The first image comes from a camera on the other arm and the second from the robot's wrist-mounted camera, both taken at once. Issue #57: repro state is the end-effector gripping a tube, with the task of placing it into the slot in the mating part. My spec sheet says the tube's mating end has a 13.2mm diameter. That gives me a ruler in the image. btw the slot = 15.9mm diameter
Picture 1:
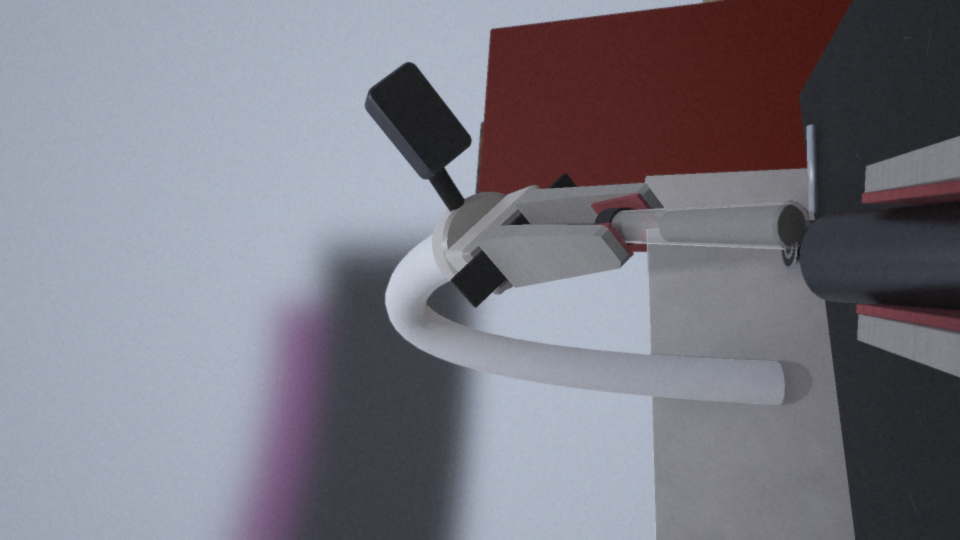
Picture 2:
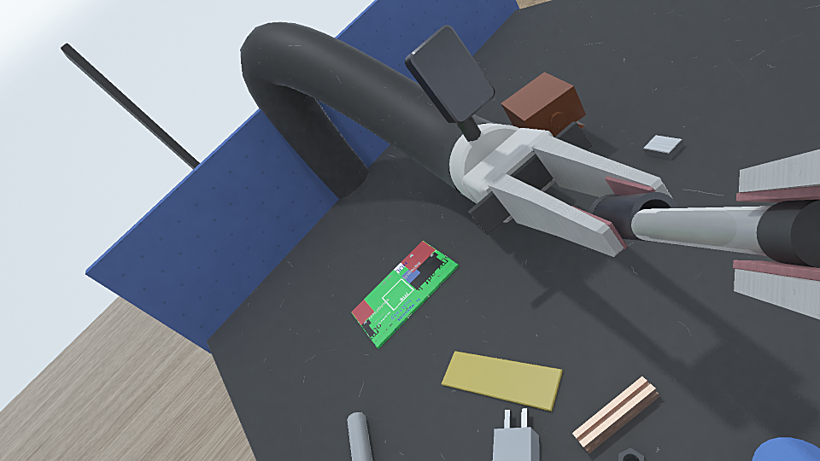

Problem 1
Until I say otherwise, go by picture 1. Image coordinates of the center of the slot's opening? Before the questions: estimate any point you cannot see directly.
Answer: (833, 257)
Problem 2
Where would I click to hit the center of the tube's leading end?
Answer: (794, 225)
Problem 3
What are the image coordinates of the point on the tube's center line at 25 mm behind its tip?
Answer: (722, 225)
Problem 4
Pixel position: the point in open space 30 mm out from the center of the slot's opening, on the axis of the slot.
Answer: (742, 259)
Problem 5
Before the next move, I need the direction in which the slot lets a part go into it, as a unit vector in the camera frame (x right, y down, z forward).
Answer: [0.28, 0.01, -0.96]
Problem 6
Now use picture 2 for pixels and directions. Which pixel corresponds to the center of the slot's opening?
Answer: (655, 216)
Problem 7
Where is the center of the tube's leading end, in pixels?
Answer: (646, 224)
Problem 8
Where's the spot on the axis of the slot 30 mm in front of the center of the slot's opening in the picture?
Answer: (700, 216)
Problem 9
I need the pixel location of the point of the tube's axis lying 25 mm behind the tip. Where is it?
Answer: (677, 226)
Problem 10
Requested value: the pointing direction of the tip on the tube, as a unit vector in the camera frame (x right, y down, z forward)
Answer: [0.07, -0.04, 1.00]
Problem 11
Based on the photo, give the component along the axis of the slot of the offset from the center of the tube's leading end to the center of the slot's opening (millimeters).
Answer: 9
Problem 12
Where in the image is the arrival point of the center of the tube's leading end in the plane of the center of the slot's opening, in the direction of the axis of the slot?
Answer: (635, 224)
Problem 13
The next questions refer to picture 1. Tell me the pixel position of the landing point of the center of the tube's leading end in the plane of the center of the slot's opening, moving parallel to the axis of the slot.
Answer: (824, 222)
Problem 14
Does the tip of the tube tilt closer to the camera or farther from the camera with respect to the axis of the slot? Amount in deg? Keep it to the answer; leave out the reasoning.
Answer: 2.0° farther
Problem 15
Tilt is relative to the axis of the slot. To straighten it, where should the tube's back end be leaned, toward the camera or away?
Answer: It should be leaned away from the camera.
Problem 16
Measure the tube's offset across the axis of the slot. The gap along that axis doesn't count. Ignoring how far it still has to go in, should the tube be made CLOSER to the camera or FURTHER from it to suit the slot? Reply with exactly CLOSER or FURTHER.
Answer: FURTHER
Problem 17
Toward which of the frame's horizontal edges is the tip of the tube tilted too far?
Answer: Toward the bottom edge
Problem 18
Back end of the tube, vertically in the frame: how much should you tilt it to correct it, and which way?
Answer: 4.0°, down
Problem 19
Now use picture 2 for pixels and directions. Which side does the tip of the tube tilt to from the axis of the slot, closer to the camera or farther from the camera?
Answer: farther
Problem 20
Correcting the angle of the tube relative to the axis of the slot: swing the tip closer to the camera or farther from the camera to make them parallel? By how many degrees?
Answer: 4.4° closer
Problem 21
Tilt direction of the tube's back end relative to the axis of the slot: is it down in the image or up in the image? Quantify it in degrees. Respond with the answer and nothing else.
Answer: 0.8° down
